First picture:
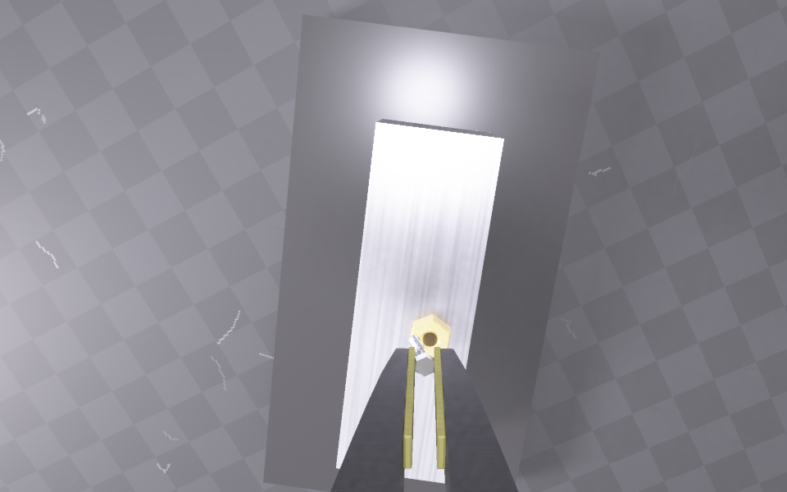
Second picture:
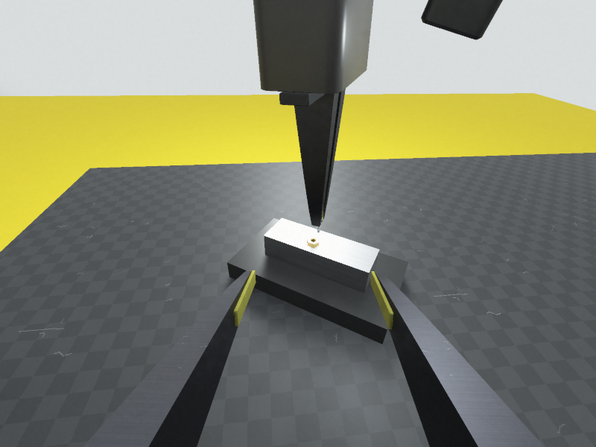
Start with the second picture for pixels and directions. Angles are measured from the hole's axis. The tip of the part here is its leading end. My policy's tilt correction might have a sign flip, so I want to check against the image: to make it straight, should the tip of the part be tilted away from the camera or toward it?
The tip should be tilted toward the camera.

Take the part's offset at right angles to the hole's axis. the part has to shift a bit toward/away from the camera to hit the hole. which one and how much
toward, 3 mm

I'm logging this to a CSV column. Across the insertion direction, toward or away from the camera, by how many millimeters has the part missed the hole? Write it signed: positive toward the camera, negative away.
-3

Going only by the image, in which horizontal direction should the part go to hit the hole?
Leftward

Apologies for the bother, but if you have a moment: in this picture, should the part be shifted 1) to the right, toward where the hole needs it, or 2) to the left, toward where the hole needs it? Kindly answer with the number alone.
2

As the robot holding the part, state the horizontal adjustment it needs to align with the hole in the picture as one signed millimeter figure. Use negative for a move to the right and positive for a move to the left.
+4 mm
